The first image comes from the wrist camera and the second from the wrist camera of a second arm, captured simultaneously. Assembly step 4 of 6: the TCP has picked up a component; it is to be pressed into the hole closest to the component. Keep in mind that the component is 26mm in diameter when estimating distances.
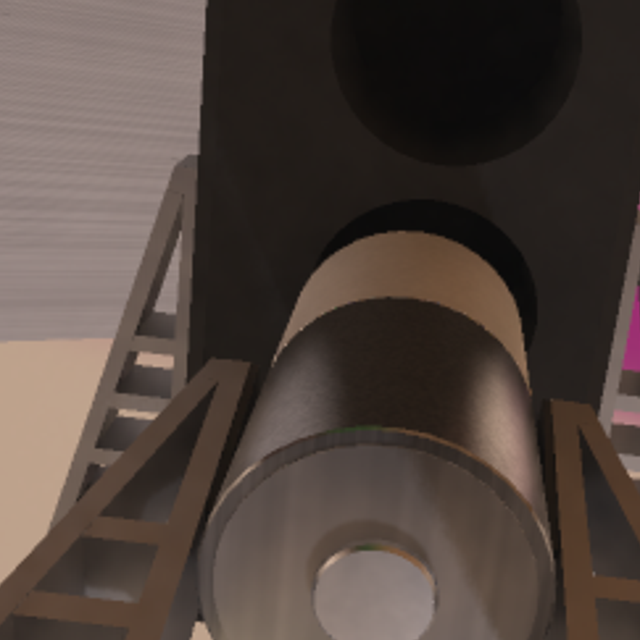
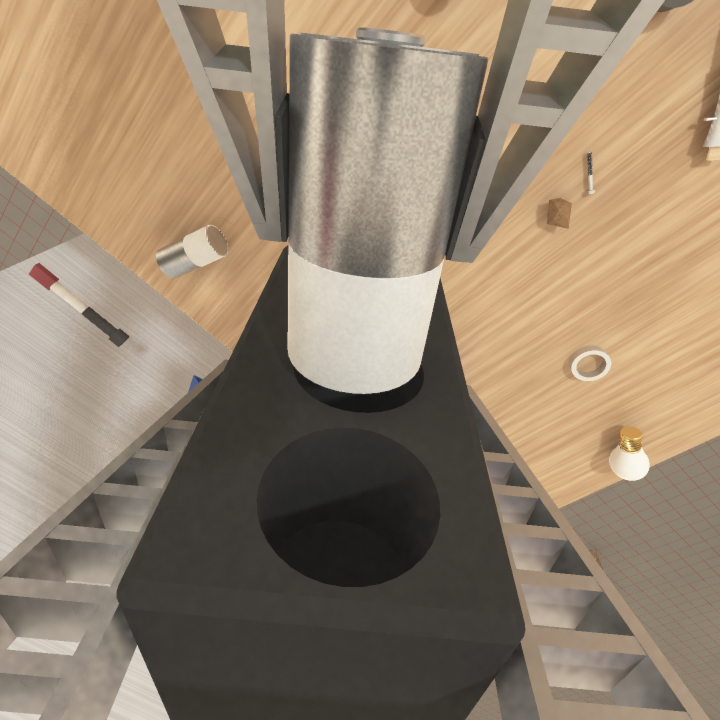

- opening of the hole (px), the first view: [421, 311]
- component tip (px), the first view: [406, 341]
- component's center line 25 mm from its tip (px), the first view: [394, 439]
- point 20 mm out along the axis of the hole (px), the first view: [415, 379]
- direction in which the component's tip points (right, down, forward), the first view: [0.03, -0.35, 0.94]
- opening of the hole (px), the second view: [359, 367]
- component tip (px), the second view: [354, 351]
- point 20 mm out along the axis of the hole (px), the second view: [370, 279]
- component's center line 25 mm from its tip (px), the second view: [368, 227]
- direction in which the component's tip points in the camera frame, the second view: [-0.10, 0.82, 0.56]
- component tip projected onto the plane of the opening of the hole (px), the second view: [352, 371]
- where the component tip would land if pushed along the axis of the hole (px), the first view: [408, 325]

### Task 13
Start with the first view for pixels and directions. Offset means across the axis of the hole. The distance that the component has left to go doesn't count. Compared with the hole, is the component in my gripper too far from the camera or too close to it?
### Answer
It's too far from the camera.

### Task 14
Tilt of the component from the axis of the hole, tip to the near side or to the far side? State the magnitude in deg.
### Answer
0°

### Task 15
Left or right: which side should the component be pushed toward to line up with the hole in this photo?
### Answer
right

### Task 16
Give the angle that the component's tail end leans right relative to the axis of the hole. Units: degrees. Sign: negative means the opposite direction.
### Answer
0

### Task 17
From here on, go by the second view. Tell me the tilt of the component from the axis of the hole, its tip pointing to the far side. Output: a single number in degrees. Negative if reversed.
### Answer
0
